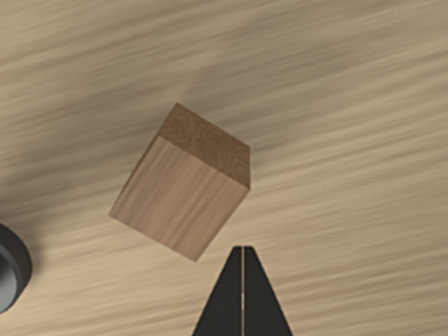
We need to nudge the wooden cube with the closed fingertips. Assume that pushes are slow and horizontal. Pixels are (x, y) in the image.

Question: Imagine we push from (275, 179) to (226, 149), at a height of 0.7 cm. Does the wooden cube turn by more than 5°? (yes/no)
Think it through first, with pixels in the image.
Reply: In the image, it goes mostly left.
The center of mass is at (185, 177). Projected to the push's height, it's at (190, 161).
The push's line passes above the center of mass.
Pushing left, above the center of mass, turns it counterclockwise.
Answer: yes
